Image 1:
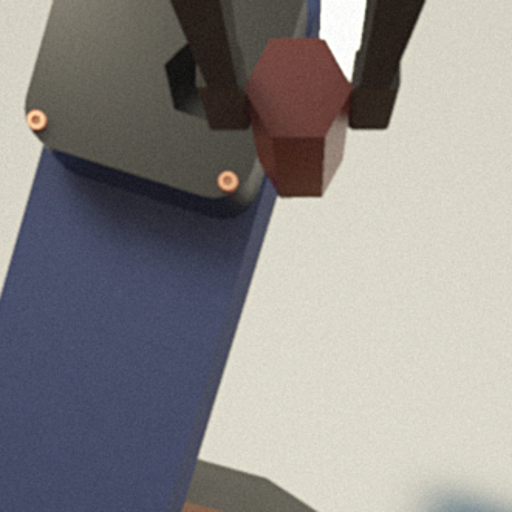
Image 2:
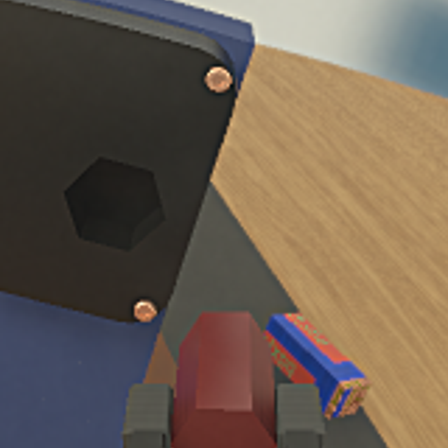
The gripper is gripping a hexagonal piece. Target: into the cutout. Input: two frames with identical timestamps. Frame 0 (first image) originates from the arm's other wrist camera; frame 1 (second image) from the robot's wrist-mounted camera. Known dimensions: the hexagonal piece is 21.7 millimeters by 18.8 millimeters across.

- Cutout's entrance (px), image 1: (206, 78)
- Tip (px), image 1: (300, 160)
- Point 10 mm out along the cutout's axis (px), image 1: (200, 56)
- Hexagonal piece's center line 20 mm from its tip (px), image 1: (299, 123)
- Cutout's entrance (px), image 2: (114, 205)
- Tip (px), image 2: (225, 346)
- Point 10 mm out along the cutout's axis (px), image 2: (108, 222)
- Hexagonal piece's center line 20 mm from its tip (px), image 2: (224, 398)
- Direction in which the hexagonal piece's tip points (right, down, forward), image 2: [0.01, -0.64, 0.77]
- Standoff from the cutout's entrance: 16 mm
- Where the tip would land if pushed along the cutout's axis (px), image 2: (225, 312)
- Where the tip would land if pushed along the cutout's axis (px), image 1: (301, 185)
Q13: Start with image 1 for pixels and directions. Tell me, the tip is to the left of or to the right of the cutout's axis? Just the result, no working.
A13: Right
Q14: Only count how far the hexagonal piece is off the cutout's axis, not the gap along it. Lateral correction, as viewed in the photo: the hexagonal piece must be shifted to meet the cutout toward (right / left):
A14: Left
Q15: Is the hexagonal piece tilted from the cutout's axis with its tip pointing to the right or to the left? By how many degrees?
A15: 1 degree right
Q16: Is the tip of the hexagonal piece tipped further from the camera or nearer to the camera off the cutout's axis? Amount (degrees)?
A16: 2 degrees further
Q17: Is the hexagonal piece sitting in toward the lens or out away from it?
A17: in
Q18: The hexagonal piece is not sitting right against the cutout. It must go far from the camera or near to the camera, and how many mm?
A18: Far from the camera, by 33 mm.
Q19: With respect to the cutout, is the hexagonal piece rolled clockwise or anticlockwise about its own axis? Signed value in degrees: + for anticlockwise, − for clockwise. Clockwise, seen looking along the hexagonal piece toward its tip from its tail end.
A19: 18
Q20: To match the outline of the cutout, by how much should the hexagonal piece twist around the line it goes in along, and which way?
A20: Clockwise, 18°.
